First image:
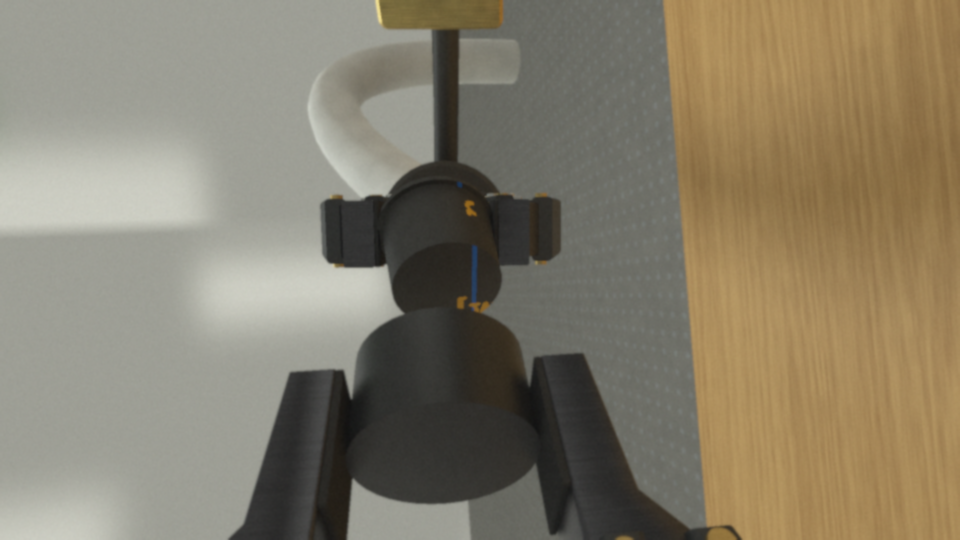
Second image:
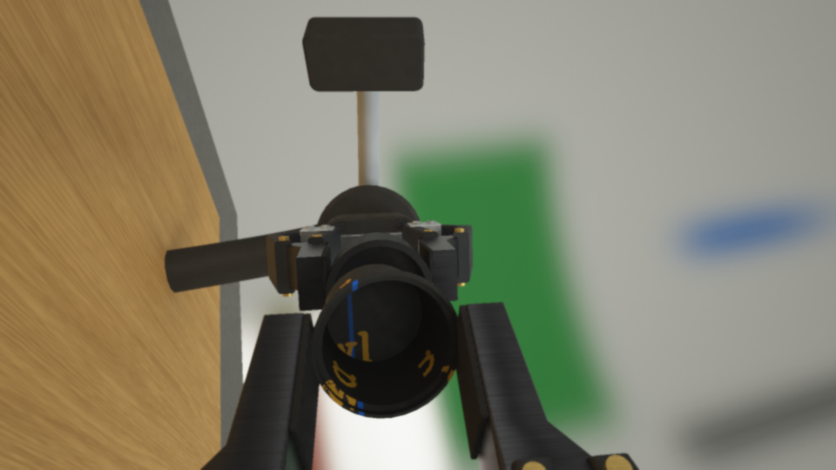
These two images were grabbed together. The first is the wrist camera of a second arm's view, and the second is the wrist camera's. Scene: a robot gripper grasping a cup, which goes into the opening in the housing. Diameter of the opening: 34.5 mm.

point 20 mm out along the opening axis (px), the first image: [437, 306]

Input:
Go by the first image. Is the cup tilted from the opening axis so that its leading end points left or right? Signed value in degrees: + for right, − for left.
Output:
5

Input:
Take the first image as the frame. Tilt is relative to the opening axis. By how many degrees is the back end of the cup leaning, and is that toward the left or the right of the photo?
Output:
5°, toward the left.
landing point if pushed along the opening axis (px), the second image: [372, 292]

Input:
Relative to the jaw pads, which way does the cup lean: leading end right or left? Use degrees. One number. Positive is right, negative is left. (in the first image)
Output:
8
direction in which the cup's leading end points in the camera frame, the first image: [0.18, 0.65, -0.74]

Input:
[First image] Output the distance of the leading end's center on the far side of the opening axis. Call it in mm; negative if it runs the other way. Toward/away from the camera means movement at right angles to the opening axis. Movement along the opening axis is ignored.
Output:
0
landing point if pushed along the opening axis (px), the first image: [453, 364]
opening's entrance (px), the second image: [380, 293]
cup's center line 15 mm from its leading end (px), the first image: [441, 252]
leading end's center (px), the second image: [375, 314]

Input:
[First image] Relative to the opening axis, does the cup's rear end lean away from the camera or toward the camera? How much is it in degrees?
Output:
0°
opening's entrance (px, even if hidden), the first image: [440, 365]
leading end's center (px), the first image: [447, 286]
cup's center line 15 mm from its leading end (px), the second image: [381, 329]
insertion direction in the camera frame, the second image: [-0.13, -0.11, 0.98]

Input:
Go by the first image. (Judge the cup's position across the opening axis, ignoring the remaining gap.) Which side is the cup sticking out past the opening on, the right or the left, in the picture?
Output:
right
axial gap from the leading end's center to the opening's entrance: 27 mm
